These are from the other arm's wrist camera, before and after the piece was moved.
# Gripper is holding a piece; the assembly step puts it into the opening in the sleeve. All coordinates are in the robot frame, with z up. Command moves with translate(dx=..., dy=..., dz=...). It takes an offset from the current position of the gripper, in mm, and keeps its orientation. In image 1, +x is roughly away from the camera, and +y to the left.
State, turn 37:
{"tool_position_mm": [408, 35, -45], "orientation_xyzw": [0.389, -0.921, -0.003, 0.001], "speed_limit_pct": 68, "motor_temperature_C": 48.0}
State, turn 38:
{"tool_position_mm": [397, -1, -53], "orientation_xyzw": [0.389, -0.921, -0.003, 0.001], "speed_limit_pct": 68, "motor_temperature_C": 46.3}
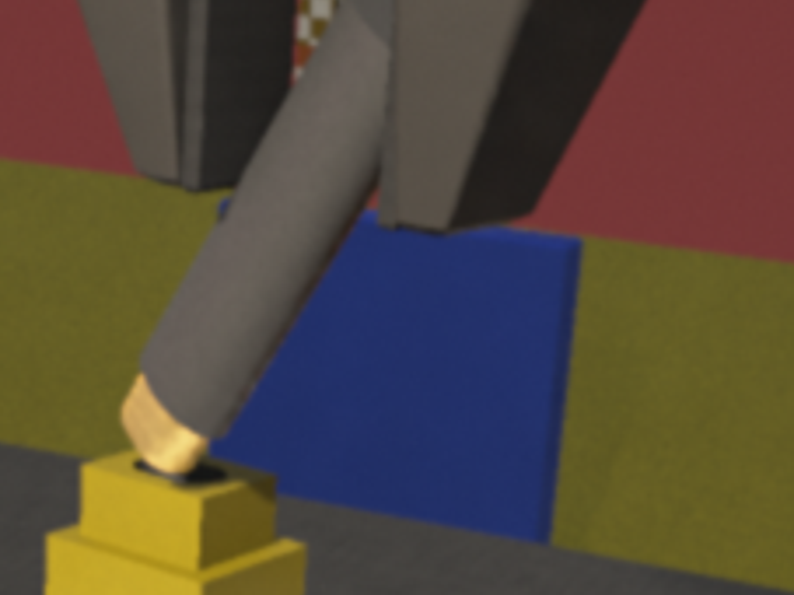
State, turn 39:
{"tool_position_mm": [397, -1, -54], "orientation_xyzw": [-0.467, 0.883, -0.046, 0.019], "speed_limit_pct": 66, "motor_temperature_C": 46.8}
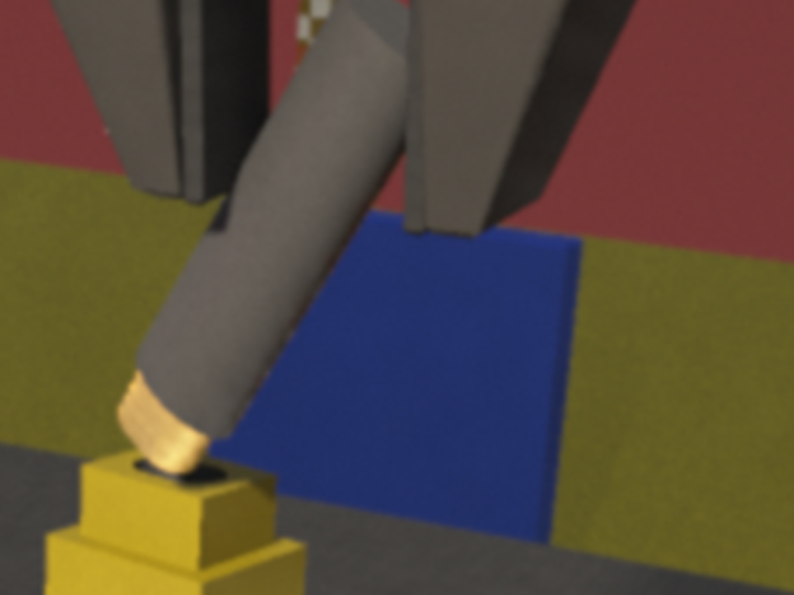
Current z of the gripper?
-54

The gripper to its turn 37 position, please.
translate(dx=11, dy=36, dz=9)
